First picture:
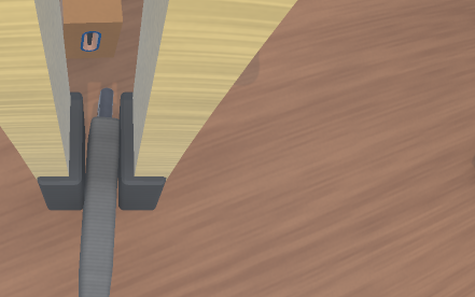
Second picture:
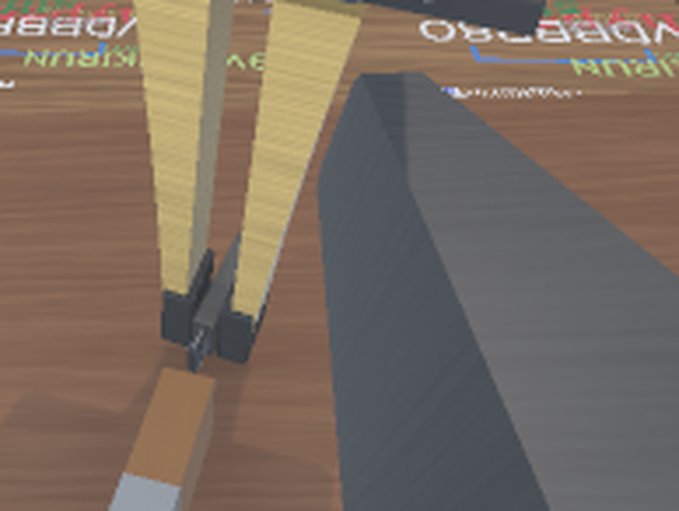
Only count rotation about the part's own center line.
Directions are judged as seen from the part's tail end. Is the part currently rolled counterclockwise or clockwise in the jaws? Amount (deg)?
clockwise, 5°
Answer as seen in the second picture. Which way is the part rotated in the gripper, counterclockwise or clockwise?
counterclockwise
